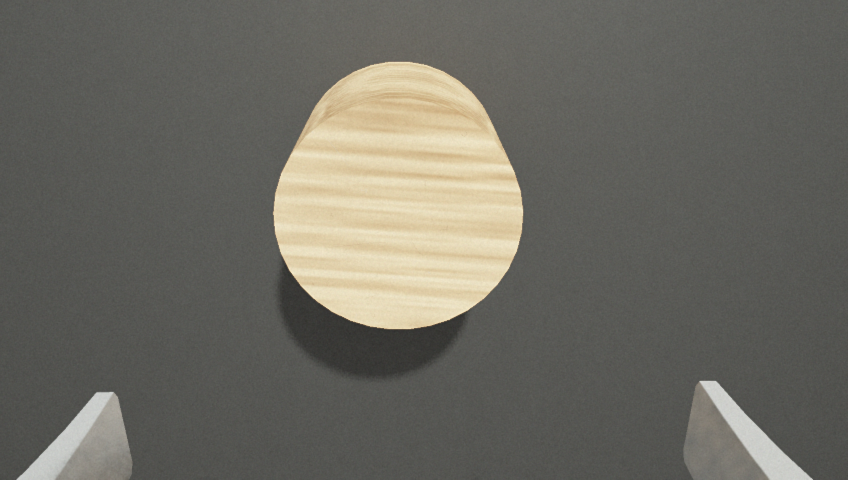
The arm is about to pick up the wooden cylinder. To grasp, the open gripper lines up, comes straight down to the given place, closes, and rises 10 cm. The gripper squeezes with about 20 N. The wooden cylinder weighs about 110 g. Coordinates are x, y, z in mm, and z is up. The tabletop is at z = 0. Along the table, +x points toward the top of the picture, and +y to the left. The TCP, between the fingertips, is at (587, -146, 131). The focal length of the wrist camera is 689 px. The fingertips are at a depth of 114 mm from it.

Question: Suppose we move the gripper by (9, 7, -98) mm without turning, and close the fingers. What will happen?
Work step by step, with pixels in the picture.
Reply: Open fingertips: (220, 179) and (543, 175)
Their height above the table: 33 mm
Way in: clear.
The fingers overlap it by 19 mm from their tips.
Width at the pads: 65 mm
Once gripped, the pads press on it head-on.
Weight: about 110 g
Center of mass: (399, 188), 6 mm horizontally from the middle of where it's gripped
The pads can hold that.
Answer: It's held firmly, and lifts cleanly.

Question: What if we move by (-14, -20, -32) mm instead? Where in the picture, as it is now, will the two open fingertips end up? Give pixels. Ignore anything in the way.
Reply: (288, 381) and (715, 373)

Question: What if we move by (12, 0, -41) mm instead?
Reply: (186, 256) and (625, 250)

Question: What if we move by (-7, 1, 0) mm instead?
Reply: (128, 465) and (678, 453)
